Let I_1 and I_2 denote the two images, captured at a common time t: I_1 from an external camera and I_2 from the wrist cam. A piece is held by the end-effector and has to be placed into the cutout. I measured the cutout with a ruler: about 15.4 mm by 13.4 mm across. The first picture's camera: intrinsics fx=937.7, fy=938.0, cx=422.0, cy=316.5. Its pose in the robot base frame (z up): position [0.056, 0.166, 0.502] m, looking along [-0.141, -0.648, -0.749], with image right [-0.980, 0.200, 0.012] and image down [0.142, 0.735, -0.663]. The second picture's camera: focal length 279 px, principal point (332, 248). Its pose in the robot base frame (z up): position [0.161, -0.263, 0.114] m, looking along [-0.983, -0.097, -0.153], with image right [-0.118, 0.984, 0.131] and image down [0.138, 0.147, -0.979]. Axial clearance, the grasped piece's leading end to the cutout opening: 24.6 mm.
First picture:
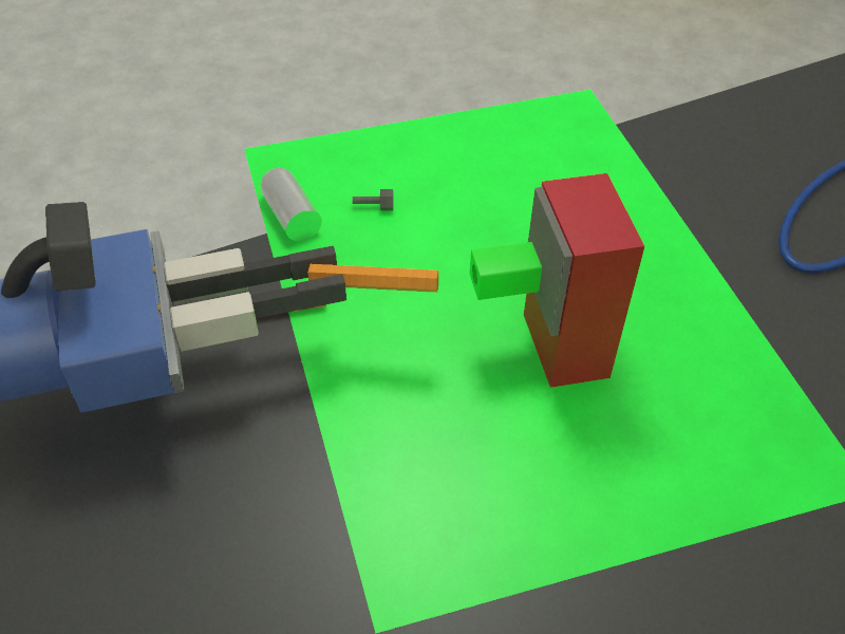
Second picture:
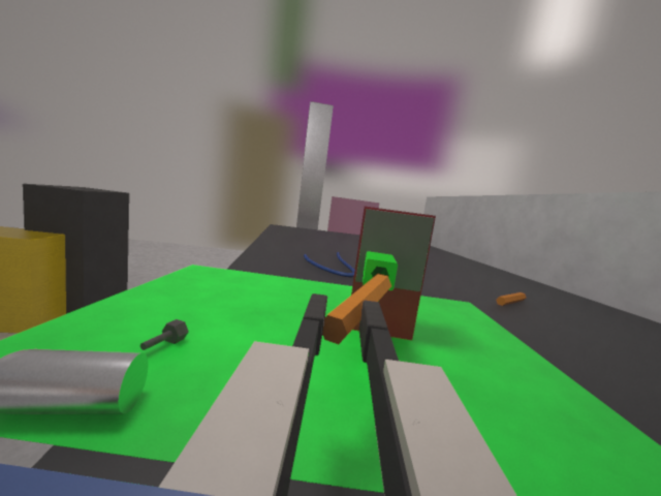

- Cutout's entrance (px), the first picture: (474, 275)
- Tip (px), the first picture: (437, 281)
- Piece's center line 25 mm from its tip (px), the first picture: (399, 279)
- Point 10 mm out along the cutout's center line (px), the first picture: (459, 277)
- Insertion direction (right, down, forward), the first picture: [0.98, -0.14, 0.14]
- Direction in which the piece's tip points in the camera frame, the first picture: [0.99, 0.06, -0.11]
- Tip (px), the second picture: (381, 283)
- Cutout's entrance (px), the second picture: (380, 274)
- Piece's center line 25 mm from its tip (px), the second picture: (371, 293)
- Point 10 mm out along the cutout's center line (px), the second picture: (380, 277)
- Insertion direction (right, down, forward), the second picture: [0.12, -0.14, 0.98]
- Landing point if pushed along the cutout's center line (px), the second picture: (379, 275)
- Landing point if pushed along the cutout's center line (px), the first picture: (474, 276)
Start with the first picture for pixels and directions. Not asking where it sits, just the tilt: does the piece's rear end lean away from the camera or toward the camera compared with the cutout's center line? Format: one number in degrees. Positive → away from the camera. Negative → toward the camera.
15
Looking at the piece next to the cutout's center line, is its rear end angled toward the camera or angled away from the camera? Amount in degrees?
15° away
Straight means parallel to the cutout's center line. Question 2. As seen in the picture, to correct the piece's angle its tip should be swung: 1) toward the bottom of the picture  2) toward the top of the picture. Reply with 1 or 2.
2
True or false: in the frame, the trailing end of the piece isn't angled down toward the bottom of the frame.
True
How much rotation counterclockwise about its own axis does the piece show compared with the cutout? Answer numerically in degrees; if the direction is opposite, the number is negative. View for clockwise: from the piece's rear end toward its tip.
1
